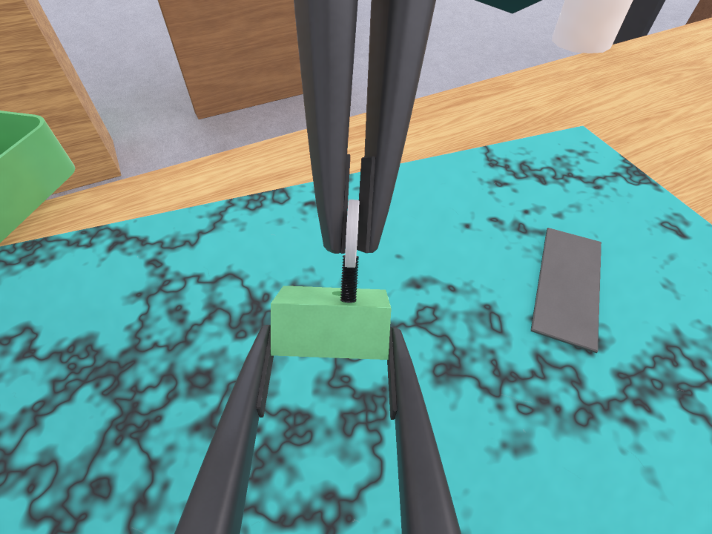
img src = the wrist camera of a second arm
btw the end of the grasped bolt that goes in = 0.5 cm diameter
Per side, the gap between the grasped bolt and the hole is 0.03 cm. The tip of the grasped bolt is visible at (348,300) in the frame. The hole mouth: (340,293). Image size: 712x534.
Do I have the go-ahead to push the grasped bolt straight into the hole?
No. Tilt the grasped bolt's tail end 3 deg toward the viewer, pivoting on its tip. Shift the grasped bolt 2.4 mm to the left and 8.9 mm away from the viewer. Then slide it straight in.

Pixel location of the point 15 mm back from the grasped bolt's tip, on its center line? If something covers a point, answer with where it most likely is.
(351,250)

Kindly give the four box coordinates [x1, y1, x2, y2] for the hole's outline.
[331, 291, 349, 295]

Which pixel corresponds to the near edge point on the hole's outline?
(340,295)

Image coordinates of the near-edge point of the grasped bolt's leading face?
(348,302)

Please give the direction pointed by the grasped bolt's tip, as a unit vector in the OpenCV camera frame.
[-0.06, 0.99, 0.15]

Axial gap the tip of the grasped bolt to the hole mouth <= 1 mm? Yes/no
Yes

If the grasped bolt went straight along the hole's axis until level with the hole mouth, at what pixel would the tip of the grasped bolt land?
(348,301)

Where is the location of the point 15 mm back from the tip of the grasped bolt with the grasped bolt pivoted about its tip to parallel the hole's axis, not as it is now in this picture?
(350,250)
